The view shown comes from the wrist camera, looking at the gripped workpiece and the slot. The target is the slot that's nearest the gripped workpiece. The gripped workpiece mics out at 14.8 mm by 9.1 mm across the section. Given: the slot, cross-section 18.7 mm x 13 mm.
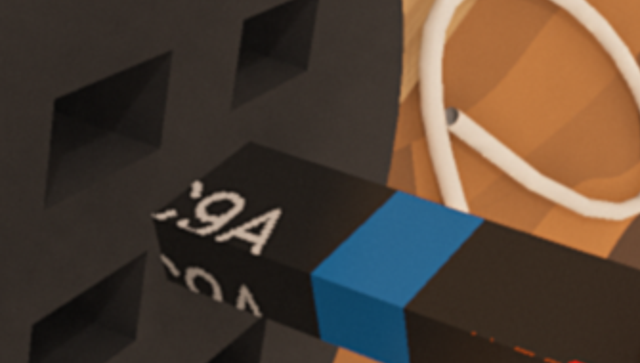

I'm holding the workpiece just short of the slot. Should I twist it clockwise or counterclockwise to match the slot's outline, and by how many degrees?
Clockwise, 15 degrees.
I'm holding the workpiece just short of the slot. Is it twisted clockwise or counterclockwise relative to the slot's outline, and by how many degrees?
Counterclockwise, 15 degrees.
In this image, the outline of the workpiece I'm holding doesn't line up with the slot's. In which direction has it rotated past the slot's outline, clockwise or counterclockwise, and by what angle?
Counterclockwise, 15°.
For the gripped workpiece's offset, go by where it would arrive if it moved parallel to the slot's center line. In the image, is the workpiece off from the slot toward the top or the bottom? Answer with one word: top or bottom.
bottom
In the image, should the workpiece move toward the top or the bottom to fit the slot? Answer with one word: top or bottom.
top
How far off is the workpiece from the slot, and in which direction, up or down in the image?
4.8 mm down
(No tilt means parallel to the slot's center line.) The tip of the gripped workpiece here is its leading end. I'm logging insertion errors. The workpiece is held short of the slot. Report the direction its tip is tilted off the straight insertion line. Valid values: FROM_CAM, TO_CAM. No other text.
FROM_CAM
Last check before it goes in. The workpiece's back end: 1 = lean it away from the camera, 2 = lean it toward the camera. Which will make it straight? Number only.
1
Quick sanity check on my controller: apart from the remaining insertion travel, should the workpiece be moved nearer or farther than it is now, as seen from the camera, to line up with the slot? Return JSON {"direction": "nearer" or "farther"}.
{"direction": "nearer"}
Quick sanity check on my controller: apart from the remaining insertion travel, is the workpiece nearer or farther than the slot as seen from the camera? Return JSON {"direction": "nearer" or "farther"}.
{"direction": "farther"}
